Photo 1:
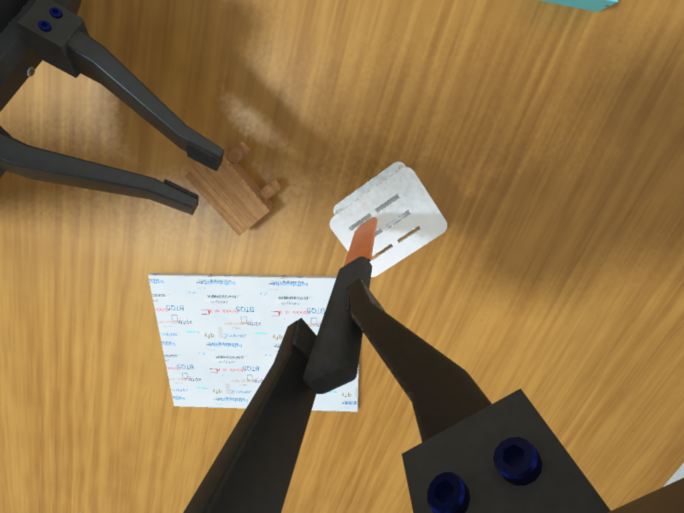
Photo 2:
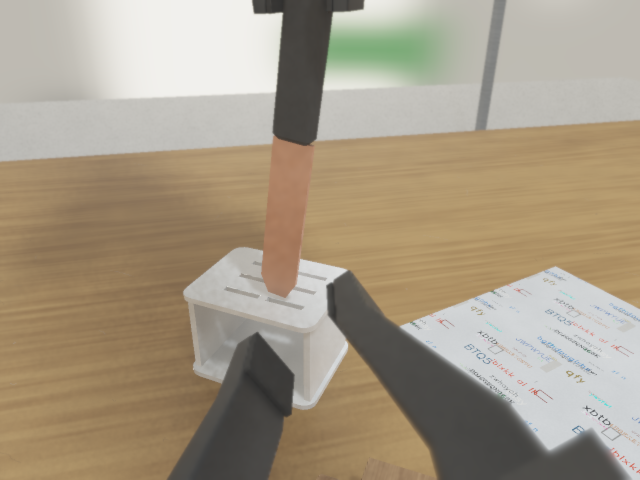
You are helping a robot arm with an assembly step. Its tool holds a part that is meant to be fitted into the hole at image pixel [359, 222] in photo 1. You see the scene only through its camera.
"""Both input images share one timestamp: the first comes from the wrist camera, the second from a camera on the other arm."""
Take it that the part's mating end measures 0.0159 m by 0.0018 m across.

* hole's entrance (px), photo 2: [284, 303]
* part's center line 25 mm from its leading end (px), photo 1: [363, 235]

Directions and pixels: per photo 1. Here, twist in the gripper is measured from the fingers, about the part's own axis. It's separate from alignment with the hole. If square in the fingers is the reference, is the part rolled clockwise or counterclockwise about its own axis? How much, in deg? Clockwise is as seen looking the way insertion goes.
0 deg
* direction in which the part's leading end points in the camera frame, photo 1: [0.14, -0.41, 0.90]
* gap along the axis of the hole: 2.4 mm
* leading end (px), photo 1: [367, 221]
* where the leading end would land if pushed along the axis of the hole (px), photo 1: [366, 220]

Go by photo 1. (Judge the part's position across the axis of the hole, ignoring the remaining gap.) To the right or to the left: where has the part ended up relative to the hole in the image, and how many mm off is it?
To the right, 4.4 mm

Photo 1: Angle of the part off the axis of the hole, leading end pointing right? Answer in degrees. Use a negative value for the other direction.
+6

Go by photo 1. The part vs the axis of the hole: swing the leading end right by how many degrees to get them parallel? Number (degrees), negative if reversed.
-6

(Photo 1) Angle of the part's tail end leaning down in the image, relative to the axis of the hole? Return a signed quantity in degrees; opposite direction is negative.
+4

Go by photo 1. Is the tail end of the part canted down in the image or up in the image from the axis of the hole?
down
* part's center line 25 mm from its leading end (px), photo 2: [282, 244]
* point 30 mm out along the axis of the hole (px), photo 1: [360, 235]
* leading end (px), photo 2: [277, 294]

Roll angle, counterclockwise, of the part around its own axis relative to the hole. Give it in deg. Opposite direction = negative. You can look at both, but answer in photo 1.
0

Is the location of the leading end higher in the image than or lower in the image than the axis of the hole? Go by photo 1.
higher

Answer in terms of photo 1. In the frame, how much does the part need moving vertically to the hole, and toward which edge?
1.4 mm, toward the bottom edge
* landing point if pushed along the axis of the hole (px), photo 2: [277, 299]
